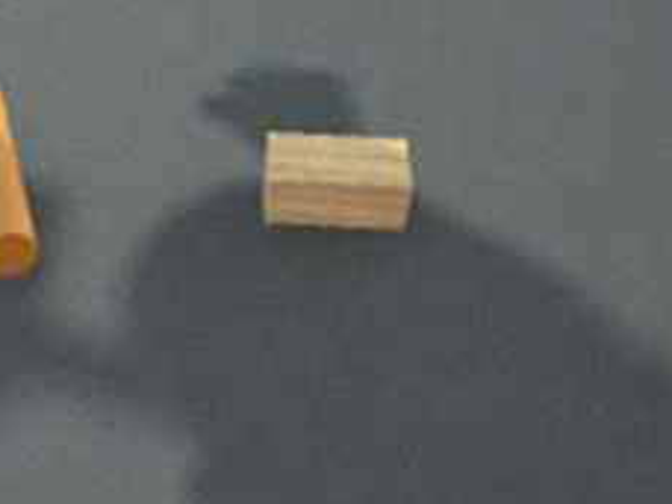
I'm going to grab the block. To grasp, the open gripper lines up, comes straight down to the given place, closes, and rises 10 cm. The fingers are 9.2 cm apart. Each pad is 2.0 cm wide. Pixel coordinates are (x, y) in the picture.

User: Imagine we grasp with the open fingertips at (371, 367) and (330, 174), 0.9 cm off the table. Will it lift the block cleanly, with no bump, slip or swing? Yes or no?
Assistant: No
